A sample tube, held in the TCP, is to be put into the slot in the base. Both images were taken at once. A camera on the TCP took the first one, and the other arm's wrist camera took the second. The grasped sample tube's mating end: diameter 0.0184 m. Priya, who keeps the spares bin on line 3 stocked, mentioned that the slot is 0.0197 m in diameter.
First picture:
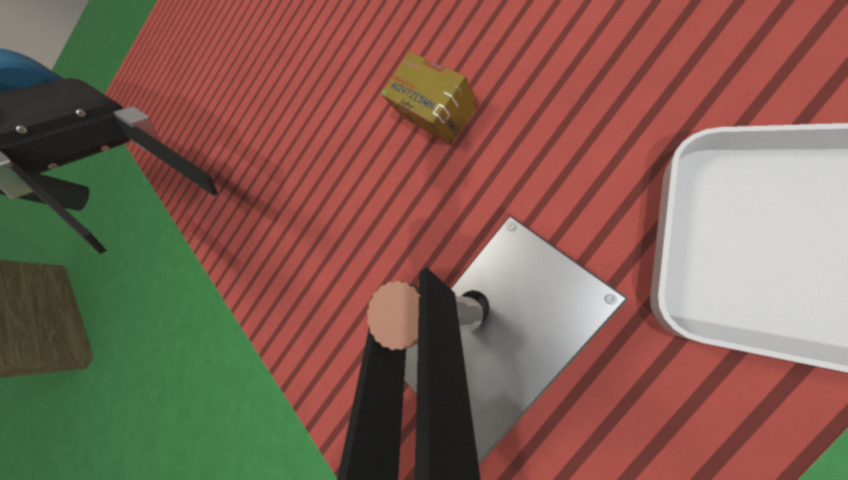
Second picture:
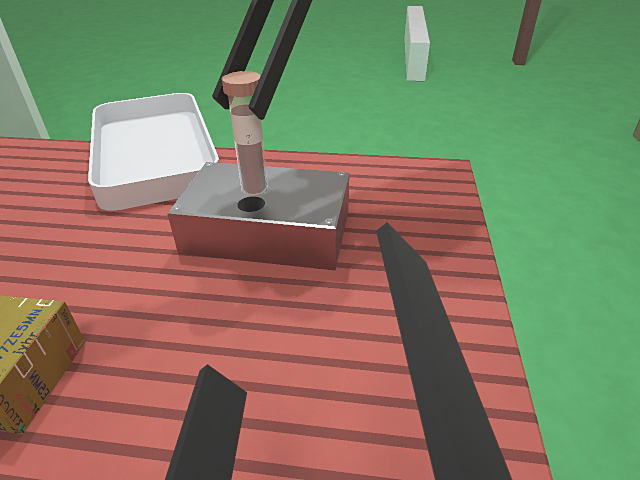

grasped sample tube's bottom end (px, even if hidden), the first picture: (467, 314)
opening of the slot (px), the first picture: (473, 307)
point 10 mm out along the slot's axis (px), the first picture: (467, 306)
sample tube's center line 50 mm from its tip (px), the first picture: (429, 314)
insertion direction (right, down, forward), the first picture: [0.43, 0.20, 0.88]
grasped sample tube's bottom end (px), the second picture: (254, 189)
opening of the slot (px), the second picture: (251, 204)
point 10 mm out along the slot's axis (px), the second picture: (249, 192)
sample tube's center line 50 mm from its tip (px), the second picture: (246, 122)
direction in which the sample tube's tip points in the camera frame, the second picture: [0.01, 0.79, 0.61]
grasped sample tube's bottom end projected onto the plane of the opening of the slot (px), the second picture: (256, 202)
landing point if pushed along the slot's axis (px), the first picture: (473, 314)
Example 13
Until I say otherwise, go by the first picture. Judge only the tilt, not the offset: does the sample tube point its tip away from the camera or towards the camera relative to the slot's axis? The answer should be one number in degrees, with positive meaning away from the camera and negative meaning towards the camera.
0.0
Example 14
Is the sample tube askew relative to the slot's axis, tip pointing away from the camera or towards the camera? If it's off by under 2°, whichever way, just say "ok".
ok
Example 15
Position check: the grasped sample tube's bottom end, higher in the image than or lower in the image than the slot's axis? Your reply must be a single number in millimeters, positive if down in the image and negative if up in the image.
4.0
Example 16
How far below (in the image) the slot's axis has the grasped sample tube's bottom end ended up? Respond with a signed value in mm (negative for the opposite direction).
4.0
